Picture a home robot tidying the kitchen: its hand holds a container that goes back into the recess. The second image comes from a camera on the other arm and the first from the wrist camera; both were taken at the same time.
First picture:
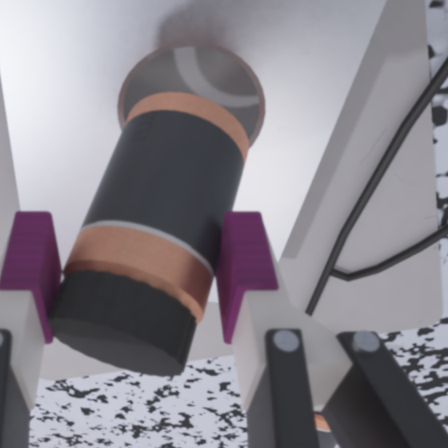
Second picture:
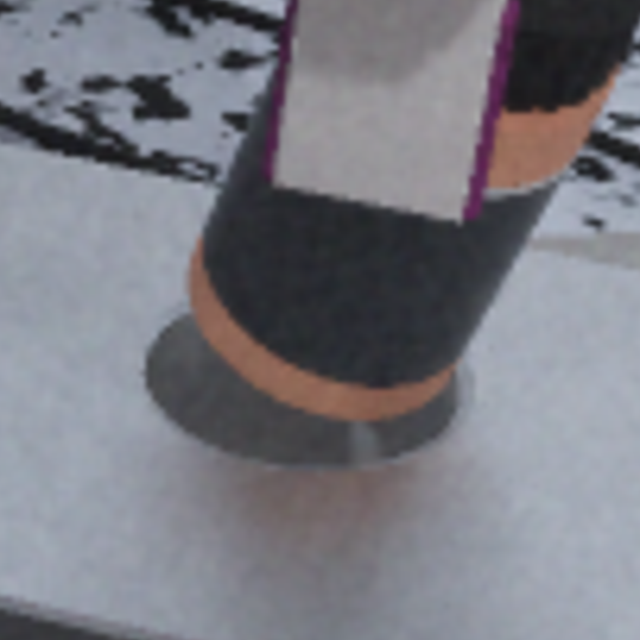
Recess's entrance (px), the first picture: (189, 115)
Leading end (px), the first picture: (188, 135)
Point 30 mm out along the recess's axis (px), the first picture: (185, 175)
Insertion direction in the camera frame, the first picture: [0.11, -0.73, 0.68]
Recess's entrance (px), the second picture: (303, 371)
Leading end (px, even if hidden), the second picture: (319, 317)
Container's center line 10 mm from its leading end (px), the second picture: (345, 266)
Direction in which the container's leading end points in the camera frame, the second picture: [-0.31, 0.67, 0.67]
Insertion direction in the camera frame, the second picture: [-0.08, 0.87, 0.49]
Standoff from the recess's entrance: 8.7 mm
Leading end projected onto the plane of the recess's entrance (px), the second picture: (313, 373)
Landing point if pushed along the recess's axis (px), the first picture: (189, 119)
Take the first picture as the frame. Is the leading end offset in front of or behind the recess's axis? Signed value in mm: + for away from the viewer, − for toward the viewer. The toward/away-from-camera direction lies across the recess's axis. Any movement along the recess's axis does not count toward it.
+1.4
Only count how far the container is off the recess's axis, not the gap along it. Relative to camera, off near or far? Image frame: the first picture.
Far
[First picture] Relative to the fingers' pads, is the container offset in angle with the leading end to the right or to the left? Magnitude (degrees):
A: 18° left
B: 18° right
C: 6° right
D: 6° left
B
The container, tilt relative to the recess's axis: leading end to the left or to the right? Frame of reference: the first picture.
Right
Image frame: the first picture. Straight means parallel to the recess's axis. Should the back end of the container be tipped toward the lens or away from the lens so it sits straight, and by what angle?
Toward the lens, 17°
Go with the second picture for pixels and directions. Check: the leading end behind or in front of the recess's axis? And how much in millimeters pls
0.2 mm in front
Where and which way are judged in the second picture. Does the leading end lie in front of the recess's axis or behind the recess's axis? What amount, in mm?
0.2 mm in front
